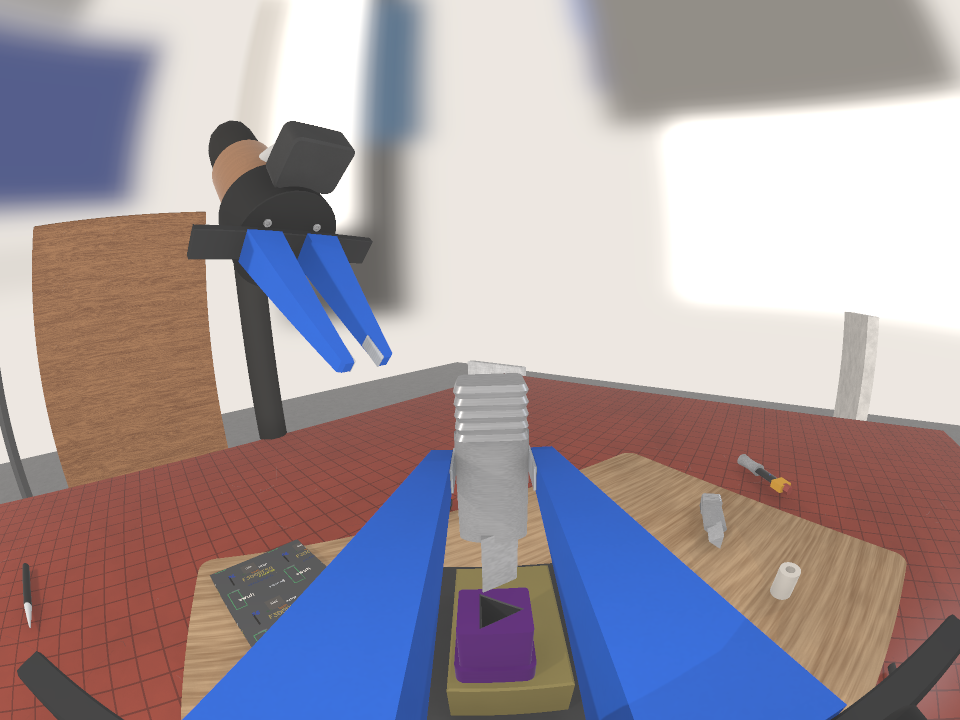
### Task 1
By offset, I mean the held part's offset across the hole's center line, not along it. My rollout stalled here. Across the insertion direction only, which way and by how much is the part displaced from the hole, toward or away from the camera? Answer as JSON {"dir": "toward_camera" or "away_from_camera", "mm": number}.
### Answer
{"dir": "away_from_camera", "mm": 3}
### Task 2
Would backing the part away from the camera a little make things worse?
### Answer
Yes
